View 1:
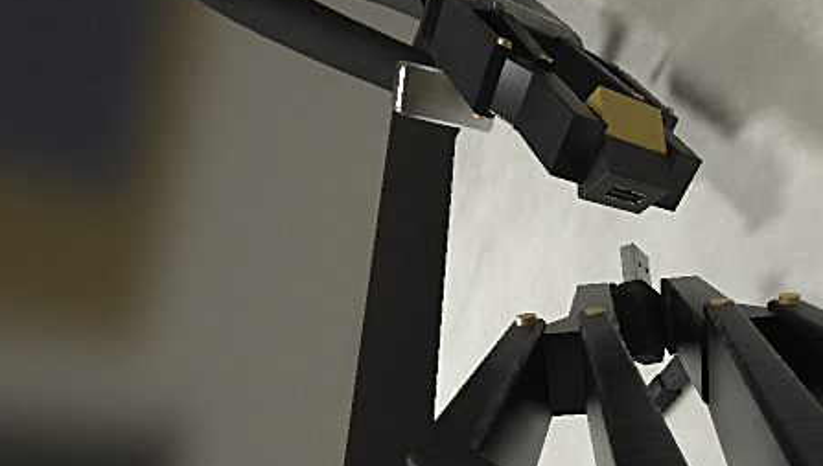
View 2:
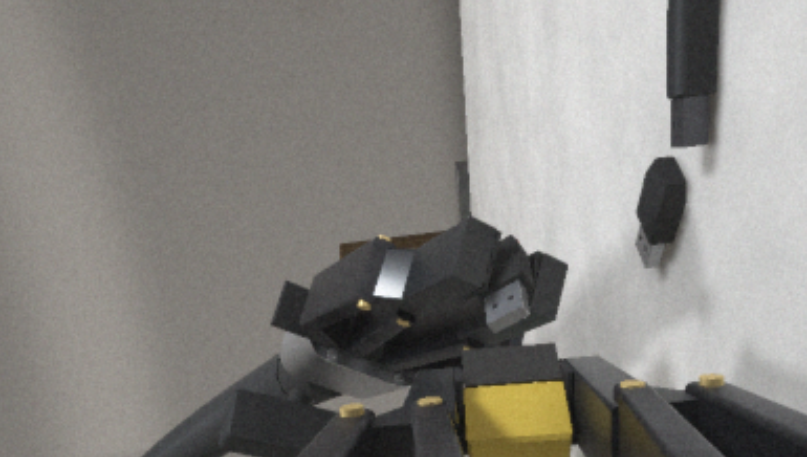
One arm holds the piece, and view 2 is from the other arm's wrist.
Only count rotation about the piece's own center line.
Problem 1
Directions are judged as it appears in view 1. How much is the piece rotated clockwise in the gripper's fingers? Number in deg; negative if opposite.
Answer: -26
